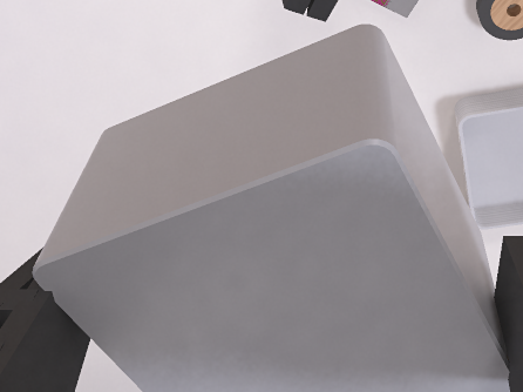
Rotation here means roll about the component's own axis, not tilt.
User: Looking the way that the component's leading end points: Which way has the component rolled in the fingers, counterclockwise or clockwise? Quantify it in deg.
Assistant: Counterclockwise, 25°
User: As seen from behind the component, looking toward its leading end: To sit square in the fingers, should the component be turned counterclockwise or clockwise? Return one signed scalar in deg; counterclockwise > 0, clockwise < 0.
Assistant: -25
